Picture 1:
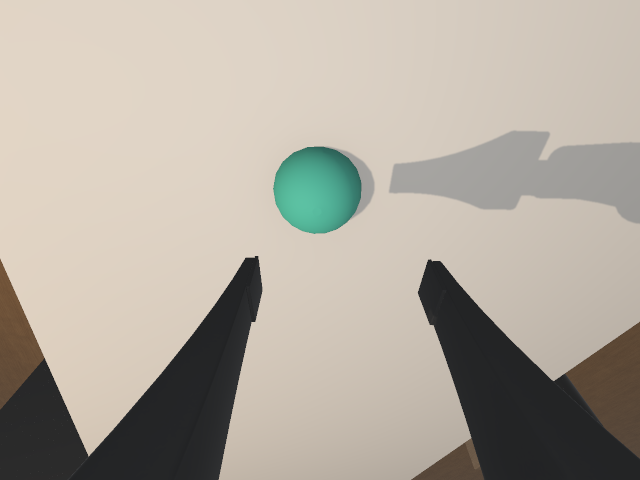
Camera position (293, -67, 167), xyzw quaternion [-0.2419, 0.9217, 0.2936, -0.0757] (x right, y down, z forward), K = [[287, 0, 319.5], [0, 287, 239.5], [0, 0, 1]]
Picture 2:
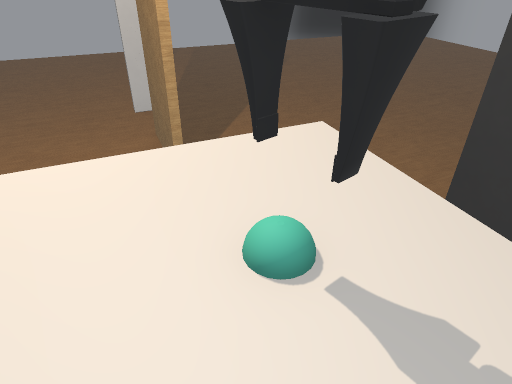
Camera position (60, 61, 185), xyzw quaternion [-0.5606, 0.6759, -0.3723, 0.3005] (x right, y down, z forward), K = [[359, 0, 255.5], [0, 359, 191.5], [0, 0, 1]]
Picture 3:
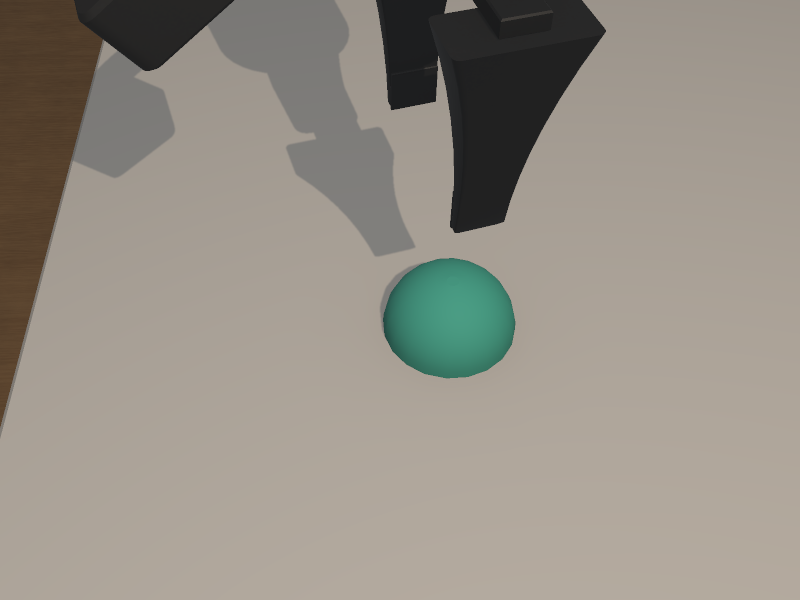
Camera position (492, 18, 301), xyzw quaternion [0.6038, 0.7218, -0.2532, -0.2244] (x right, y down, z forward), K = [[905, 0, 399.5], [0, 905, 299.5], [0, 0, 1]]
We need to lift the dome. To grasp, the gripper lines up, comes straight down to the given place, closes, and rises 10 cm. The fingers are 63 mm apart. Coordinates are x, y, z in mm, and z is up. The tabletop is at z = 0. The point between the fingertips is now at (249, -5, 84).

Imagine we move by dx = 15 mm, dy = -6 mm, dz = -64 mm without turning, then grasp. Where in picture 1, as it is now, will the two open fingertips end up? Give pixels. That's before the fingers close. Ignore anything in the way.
(259, 177) and (374, 180)

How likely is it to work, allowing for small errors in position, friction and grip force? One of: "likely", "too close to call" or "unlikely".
unlikely

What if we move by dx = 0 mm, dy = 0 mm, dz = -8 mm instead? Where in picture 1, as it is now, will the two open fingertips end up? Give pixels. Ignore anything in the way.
(264, 259) and (416, 262)

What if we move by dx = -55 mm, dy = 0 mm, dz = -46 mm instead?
(363, 255) and (473, 257)
